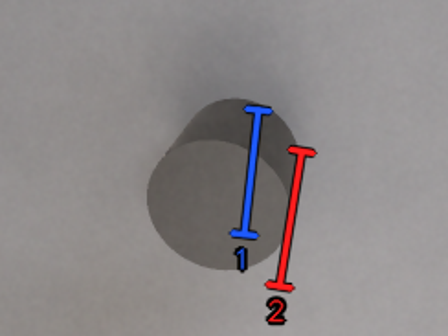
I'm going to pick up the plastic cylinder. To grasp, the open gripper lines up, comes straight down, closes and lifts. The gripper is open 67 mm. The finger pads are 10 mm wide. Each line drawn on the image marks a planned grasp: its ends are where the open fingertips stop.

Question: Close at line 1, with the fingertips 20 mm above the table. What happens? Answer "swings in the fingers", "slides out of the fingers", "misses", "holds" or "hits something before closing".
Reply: holds
